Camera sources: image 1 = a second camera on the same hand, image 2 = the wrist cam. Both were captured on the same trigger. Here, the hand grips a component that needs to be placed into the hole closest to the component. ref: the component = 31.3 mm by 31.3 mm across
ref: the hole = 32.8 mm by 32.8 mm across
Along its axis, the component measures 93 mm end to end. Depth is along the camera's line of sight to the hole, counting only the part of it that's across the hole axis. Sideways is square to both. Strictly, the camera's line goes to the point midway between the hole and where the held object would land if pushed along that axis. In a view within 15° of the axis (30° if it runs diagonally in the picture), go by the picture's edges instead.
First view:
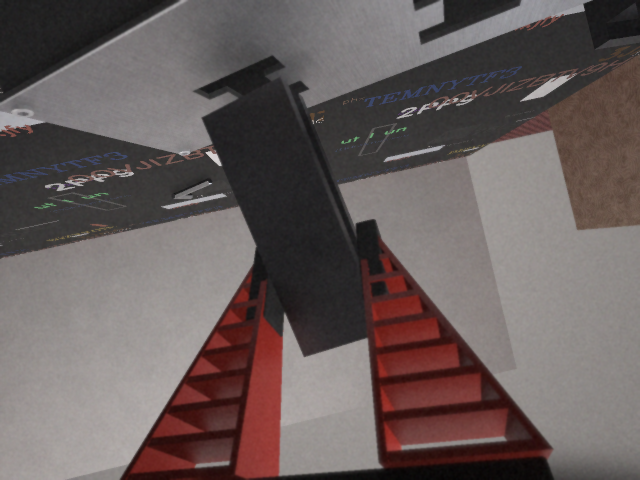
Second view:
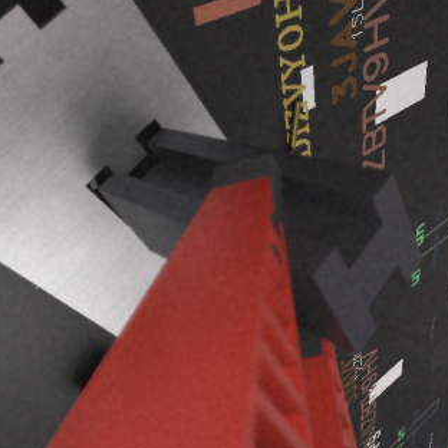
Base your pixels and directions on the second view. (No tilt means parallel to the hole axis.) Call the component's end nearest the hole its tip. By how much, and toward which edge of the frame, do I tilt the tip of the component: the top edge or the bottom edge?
10° toward the top edge
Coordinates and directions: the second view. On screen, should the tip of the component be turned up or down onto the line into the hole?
up
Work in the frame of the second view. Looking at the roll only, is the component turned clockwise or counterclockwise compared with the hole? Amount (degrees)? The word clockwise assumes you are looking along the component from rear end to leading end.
7° clockwise
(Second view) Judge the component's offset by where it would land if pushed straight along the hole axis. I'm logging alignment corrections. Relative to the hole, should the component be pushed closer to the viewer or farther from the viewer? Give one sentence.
It should be pushed closer to the viewer.
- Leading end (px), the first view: (256, 106)
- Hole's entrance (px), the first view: (255, 90)
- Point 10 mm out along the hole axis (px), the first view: (260, 115)
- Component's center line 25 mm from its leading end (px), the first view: (281, 168)
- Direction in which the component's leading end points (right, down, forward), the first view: [-0.38, -0.92, -0.09]
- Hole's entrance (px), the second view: (147, 180)
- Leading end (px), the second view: (156, 190)
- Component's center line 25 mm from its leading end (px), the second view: (198, 205)
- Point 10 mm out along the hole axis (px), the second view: (161, 191)
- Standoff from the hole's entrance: 6 mm
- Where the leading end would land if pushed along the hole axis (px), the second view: (147, 183)
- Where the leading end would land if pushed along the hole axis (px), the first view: (252, 90)
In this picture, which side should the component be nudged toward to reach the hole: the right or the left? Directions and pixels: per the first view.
It should be nudged toward the right.
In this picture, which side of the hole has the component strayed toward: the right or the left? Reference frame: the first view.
It has strayed toward the left.
